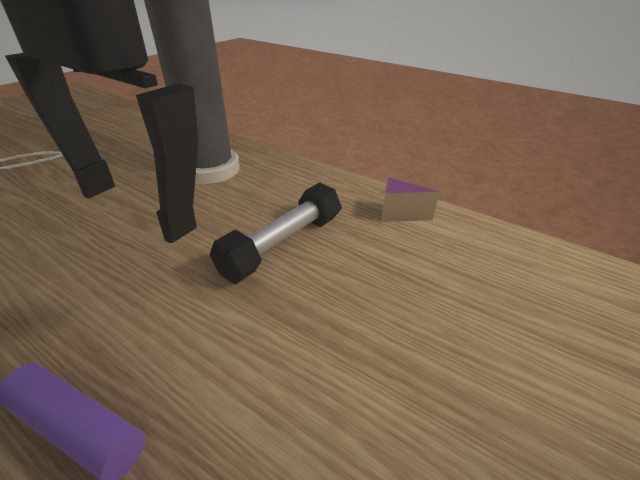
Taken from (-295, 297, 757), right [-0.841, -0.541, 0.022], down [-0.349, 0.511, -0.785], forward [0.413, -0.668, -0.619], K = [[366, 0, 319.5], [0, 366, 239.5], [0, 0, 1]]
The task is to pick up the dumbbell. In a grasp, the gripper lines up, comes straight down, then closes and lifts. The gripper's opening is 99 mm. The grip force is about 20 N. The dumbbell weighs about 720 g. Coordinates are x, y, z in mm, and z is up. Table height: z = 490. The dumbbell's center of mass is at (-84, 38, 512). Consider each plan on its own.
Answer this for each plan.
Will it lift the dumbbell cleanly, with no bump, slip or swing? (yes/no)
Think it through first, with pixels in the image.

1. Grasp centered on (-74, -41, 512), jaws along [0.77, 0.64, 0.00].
Open fingertips: (273, 196) and (350, 193)
Their height above the table: 22 mm
Way in: clear.
The fingers overlap it by 21 mm from their tips.
They meet a corner or a slope.
That's too steep for friction to hold.
Answer: no

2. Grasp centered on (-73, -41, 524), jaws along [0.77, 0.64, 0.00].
Open fingertips: (273, 188) and (351, 185)
Their height above the table: 34 mm
Way in: clear.
The fingers overlap it by 9 mm from their tips.
They meet a corner or a slope.
That's too steep for friction to hold.
Answer: no

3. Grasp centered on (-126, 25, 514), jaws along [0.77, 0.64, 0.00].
Open fingertips: (273, 235) and (363, 230)
Their height above the table: 24 mm
Way in: a finger hits the dumbbell at (272, 224).
Answer: no

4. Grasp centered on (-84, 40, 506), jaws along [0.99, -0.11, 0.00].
Open fingertips: (251, 216) and (314, 250)
Their height above the table: 16 mm
Way in: clear.
The fingers overlap it by 17 mm from their tips.
Width at the pads: 24 mm
Once gripped, the pads press on it head-on.
Weight: about 720 g
Center of mass: (281, 228), 1 mm horizontally from the middle of where it's gripped
The pads can hold that.
Answer: yes

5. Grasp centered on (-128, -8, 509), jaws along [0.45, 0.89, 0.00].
Open fingertips: (298, 235) and (370, 212)
Their height above the table: 19 mm
Way in: a finger hits the dumbbell at (288, 222).
Answer: no

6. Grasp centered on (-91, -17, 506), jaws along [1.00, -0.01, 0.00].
Open fingertips: (282, 199) and (349, 225)
Their height above the table: 16 mm
Way in: clear.
The fingers overlap it by 27 mm from their tips.
Width at the pads: 51 mm
Once gripped, the pads press on it head-on.
Weight: about 720 g
Center of mass: (281, 228), 54 mm horizontally from the middle of where it's gripped
That's more twist than the pads can resist.
Answer: no

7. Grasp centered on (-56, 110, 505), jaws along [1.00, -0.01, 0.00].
Open fingertips: (185, 241) and (254, 277)
Their height above the table: 15 mm
Way in: clear.
The fingers overlap it by 28 mm from their tips.
Width at the pads: 53 mm
Once gripped, the pads press on it about 10° from head-on.
Weight: about 720 g
Center of mass: (281, 228), 75 mm horizontally from the middle of where it's gripped
That's more twist than the pads can resist.
Answer: no

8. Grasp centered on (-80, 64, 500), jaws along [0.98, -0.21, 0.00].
Open fingertips: (238, 227) and (295, 269)
Their height above the table: 10 mm
Way in: clear.
The fingers overlap it by 24 mm from their tips.
Width at the pads: 25 mm
Once gripped, the pads press on it head-on.
Weight: about 720 g
Center of mass: (281, 228), 26 mm horizontally from the middle of where it's gripped
The pads can hold that.
Answer: yes
